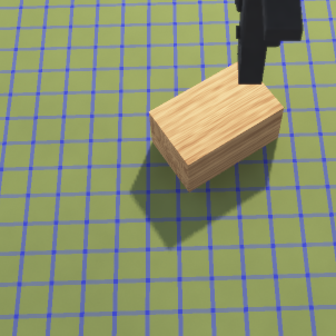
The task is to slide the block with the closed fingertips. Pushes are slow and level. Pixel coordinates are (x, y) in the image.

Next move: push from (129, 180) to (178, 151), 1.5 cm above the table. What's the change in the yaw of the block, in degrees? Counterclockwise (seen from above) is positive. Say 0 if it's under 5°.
0
